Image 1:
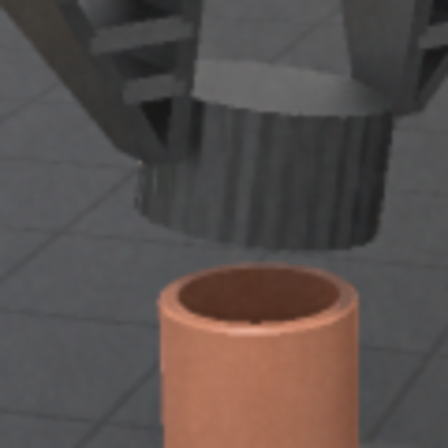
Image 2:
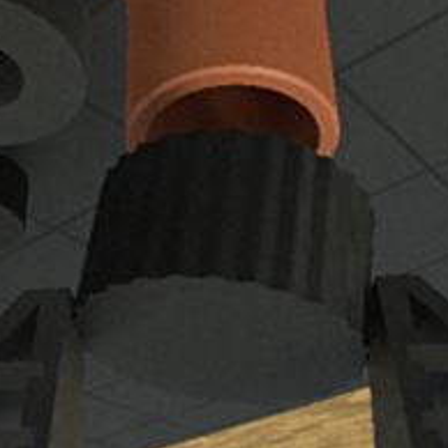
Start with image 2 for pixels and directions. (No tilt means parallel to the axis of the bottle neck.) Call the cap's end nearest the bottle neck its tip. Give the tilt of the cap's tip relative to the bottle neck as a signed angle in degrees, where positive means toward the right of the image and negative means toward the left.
+9°
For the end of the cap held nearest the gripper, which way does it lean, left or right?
left
